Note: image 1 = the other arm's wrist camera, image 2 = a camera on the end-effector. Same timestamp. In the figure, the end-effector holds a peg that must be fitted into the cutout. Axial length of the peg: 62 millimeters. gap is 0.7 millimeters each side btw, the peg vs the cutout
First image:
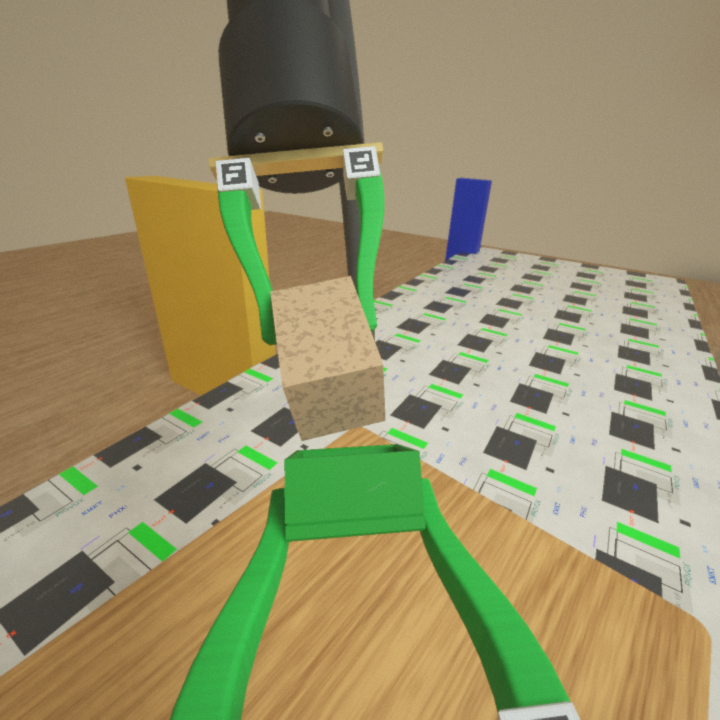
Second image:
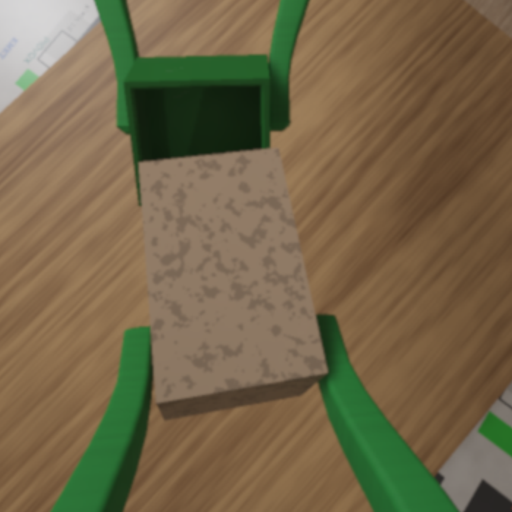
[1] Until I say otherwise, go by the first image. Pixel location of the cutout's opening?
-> (350, 450)
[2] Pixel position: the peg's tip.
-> (339, 405)
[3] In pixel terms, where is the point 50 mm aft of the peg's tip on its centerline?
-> (320, 328)
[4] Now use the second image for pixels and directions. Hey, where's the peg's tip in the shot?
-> (208, 185)
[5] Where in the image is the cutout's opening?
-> (200, 145)
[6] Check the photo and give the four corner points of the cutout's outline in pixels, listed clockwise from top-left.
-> (133, 89), (260, 86), (262, 196), (146, 199)
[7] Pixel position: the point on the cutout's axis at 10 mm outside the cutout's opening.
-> (198, 159)
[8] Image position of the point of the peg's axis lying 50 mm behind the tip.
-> (232, 351)
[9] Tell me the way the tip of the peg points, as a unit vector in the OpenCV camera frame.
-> [-0.17, -0.84, 0.51]
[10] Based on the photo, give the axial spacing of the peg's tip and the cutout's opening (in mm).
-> 18.4 mm
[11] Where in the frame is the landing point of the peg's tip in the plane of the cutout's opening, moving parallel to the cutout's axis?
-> (212, 158)
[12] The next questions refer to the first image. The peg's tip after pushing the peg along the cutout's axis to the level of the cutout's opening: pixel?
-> (341, 450)
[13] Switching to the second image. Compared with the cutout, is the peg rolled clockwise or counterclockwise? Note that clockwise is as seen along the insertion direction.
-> Clockwise
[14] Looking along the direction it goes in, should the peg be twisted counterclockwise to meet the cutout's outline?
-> Yes.
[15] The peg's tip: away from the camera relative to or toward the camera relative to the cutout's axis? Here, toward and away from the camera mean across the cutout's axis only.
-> Away
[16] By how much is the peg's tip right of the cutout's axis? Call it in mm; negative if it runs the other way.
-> +4.4
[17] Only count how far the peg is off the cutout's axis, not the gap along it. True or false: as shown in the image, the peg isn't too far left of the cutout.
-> True
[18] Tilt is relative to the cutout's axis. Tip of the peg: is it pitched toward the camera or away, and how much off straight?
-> Toward, 32.4°
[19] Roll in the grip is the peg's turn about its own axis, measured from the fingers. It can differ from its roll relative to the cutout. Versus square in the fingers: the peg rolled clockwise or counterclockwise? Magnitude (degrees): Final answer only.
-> Clockwise, 1.5°
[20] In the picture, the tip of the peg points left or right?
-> left
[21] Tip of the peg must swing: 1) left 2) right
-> 2
